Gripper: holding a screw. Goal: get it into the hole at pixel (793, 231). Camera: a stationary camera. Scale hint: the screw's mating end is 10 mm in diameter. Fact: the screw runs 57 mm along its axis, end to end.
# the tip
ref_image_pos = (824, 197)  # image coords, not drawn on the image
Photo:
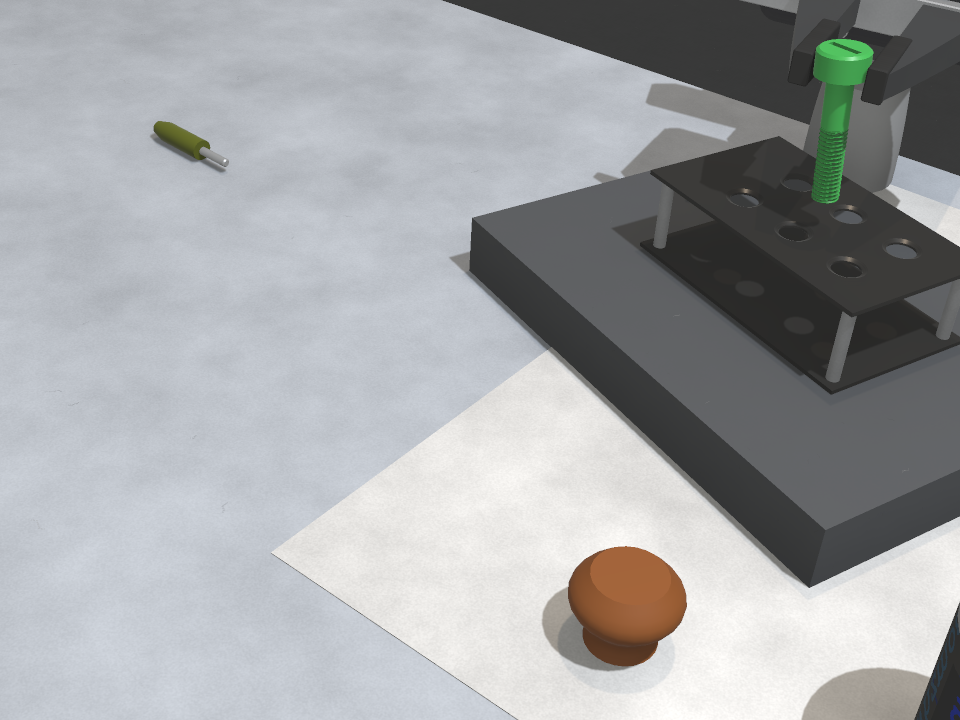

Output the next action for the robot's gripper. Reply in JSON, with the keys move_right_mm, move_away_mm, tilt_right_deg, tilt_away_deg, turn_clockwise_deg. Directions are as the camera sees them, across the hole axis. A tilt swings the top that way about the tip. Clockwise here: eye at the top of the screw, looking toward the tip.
{"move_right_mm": -8.1, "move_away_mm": -6.9, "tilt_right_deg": 5, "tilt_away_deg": -1, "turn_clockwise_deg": 0}

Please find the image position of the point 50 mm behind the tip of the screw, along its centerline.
(842, 66)

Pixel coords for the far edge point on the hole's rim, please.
(795, 223)

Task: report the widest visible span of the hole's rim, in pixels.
31 px

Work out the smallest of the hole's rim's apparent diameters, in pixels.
15 px

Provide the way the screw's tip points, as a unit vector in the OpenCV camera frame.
[0.03, 0.83, 0.56]

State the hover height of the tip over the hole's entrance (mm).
12.0 mm

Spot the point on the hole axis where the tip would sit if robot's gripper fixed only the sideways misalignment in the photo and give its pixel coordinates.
(800, 202)

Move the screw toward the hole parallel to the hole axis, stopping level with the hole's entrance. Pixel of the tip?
(818, 226)

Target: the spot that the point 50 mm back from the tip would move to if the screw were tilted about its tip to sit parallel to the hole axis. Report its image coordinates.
(855, 69)
